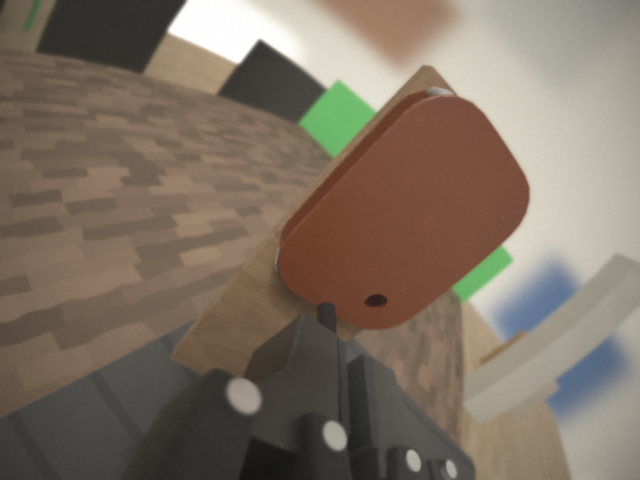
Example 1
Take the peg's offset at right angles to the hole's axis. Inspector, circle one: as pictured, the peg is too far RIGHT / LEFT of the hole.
Left

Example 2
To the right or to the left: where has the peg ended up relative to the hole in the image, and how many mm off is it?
To the left, 15.1 mm

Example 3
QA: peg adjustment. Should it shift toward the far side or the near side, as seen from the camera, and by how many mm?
Far side, 8.9 mm

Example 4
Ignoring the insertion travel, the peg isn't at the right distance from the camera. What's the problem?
It's too close to the camera.
